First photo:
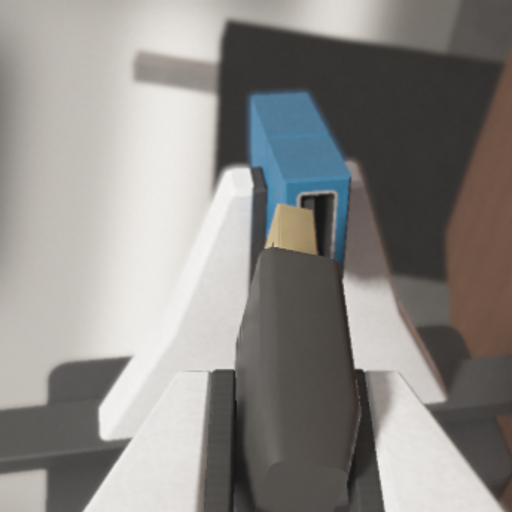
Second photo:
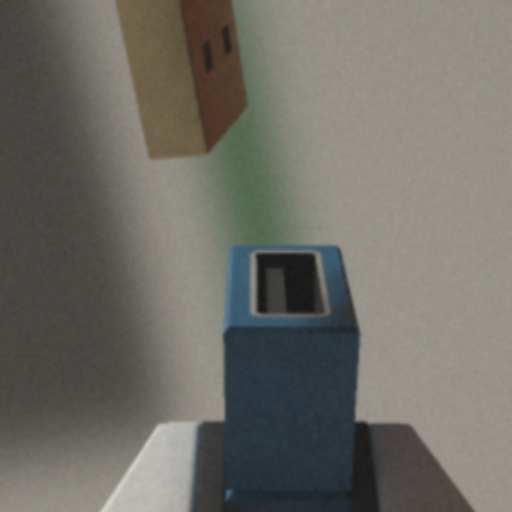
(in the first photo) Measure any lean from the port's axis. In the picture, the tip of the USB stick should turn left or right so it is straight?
left
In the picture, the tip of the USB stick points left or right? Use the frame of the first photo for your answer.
right
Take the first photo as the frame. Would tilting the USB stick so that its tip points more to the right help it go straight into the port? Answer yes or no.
no
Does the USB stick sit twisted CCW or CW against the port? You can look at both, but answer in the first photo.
It sits twisted 13° CW.
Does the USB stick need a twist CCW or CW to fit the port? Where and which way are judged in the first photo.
It needs a 13° twist CCW.
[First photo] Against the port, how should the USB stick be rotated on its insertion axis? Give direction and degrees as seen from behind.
Anticlockwise 13°
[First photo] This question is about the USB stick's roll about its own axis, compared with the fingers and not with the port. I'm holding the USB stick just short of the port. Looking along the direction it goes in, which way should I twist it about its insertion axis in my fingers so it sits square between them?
Counterclockwise
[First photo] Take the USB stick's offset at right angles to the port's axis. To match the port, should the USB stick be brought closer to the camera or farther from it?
Farther
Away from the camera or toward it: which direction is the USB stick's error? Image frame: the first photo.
Toward the camera.
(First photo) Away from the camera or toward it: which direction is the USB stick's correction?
Away from the camera.
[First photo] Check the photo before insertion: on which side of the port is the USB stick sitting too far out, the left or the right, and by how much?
The left, 4.5 mm
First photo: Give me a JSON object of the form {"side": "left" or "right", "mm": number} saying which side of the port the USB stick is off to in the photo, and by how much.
{"side": "left", "mm": 4.5}
